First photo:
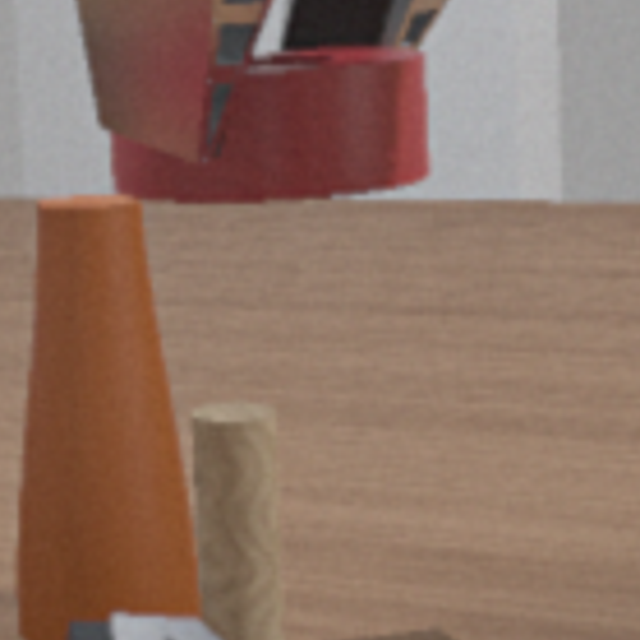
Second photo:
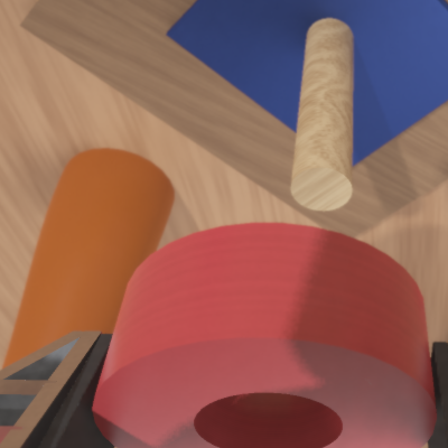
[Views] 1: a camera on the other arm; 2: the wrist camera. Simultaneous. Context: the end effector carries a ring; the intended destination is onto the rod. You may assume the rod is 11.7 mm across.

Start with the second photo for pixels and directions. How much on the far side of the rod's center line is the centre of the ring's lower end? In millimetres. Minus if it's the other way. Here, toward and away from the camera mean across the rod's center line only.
-4
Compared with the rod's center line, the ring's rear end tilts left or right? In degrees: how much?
Right, 1°
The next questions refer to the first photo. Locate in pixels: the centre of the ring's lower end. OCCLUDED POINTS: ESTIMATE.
(269, 181)
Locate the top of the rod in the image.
(233, 411)
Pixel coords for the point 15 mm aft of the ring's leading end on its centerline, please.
(264, 73)
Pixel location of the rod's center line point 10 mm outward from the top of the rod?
(230, 340)
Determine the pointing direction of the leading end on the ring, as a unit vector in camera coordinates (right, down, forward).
[0.06, 0.99, 0.11]
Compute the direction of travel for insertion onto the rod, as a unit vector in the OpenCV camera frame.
[0.05, 0.99, 0.10]
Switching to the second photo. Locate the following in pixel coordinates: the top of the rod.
(321, 189)
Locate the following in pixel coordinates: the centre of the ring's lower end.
(278, 318)
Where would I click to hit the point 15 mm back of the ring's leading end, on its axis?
(270, 415)
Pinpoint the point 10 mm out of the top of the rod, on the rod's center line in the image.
(319, 229)
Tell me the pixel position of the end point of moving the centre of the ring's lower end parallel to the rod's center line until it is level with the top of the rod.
(293, 172)
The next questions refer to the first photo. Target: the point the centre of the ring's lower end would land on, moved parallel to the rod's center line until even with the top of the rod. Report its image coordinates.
(278, 406)
